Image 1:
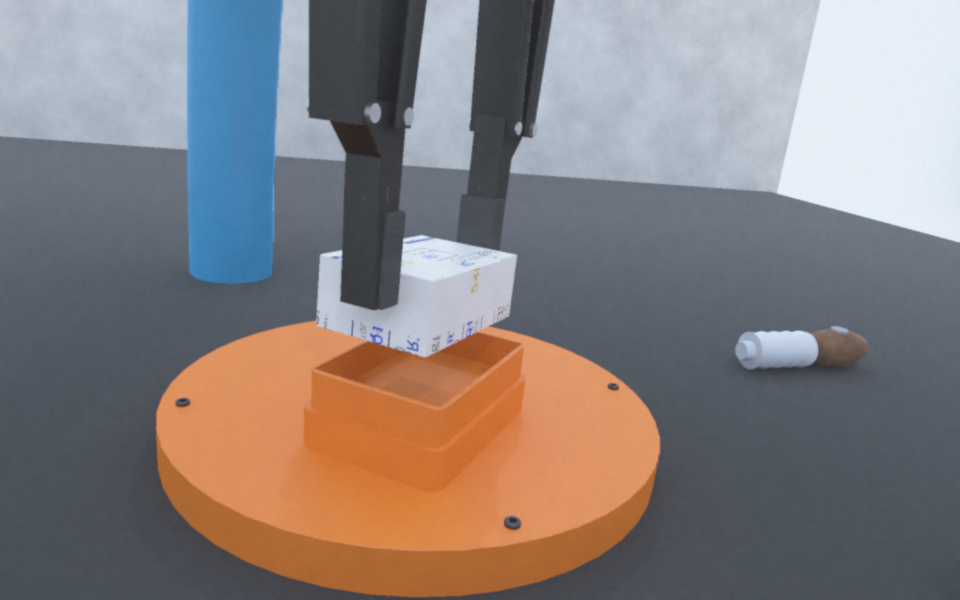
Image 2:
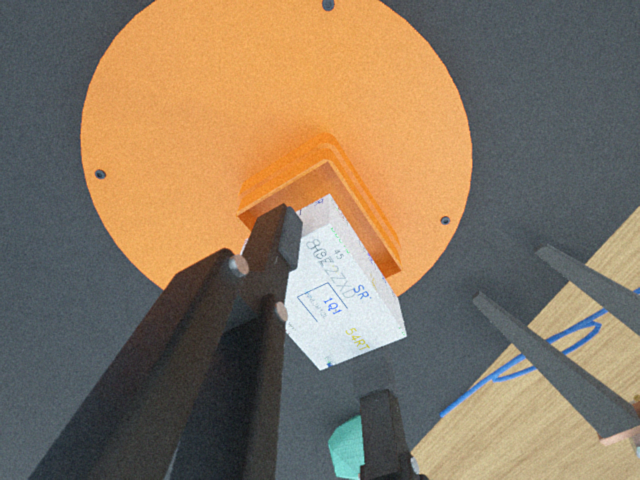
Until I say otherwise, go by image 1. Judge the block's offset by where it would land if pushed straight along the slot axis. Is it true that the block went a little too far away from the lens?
No
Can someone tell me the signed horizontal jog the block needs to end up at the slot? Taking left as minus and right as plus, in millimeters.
+3 mm
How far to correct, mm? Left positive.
-3 mm
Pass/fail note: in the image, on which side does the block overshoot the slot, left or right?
Left
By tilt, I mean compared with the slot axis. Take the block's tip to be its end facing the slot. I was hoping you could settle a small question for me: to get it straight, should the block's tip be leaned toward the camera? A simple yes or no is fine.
No
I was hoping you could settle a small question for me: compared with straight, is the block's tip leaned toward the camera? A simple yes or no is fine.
Yes
